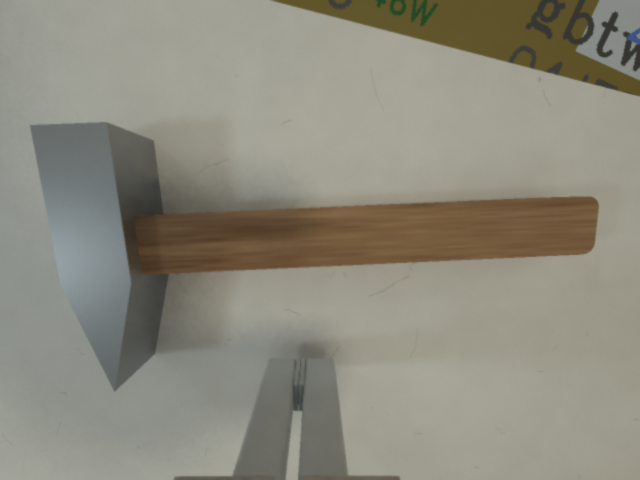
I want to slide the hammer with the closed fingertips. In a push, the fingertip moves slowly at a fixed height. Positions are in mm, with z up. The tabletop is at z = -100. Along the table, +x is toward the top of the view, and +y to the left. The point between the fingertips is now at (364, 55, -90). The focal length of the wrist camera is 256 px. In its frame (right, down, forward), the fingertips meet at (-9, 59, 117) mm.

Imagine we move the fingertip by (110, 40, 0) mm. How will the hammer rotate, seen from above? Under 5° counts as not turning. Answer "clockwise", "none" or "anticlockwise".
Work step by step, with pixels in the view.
The push goes from (301, 369) to (196, 113).
In the view, it goes mostly up.
The center of mass is at (143, 236). Projected to the push's height, it's at (147, 235).
The push's line passes right of the center of mass.
Pushing up, right of the center of mass, turns it counterclockwise.
Answer: anticlockwise
